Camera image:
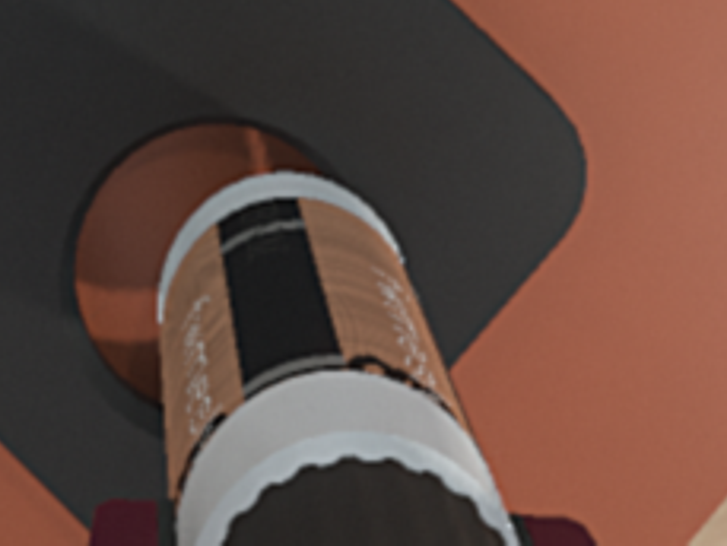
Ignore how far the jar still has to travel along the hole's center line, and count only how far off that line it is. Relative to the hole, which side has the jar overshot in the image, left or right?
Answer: Right
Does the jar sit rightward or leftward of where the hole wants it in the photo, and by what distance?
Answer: Rightward, 8 mm
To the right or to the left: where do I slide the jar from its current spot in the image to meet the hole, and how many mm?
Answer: To the left, 8 mm
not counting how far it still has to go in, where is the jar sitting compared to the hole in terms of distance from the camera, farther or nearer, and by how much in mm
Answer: farther, 2 mm
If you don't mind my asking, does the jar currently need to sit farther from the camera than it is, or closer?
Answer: closer
